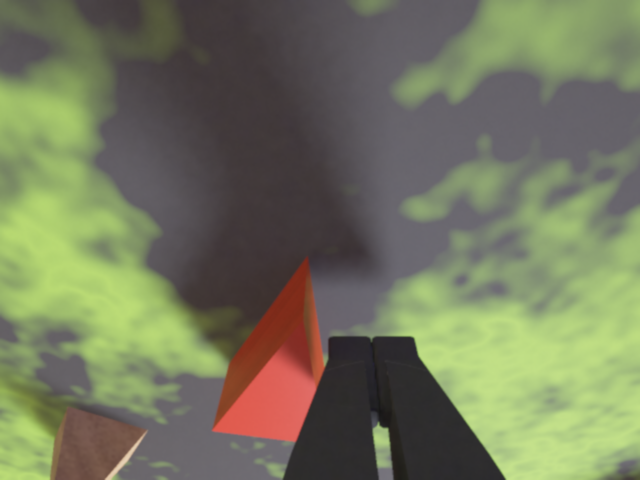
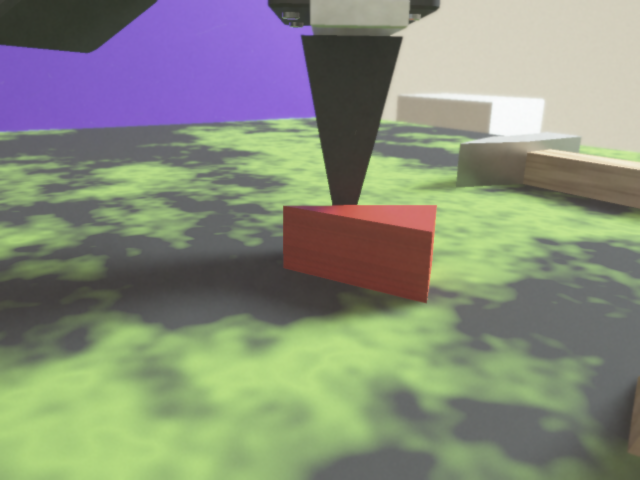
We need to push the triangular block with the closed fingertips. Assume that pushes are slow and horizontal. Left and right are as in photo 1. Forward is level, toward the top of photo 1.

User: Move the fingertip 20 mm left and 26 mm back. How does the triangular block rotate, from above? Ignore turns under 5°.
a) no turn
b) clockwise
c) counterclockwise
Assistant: b
